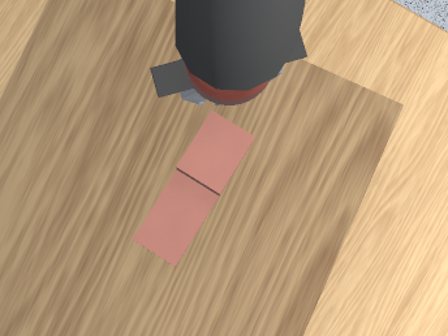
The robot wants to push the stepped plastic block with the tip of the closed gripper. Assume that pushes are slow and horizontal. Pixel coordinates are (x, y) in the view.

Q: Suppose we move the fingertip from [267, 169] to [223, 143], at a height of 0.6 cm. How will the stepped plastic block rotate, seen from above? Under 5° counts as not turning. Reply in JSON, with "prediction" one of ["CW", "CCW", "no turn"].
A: {"prediction": "CCW"}
